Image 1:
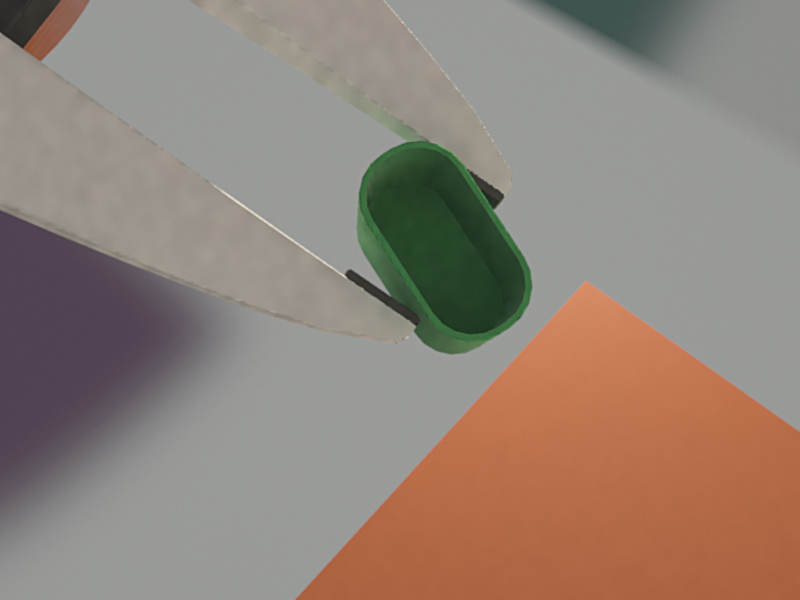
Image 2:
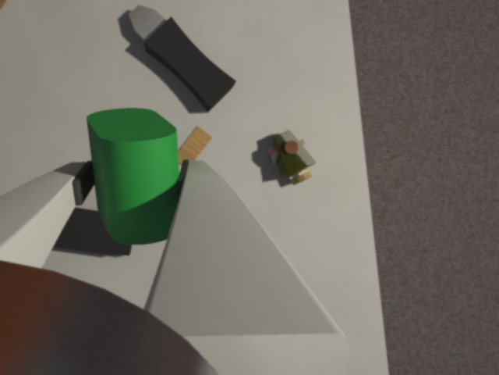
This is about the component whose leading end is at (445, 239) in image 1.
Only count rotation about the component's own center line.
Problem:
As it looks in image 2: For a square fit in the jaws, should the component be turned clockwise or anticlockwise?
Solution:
Clockwise
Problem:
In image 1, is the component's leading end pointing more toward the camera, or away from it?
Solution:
Toward
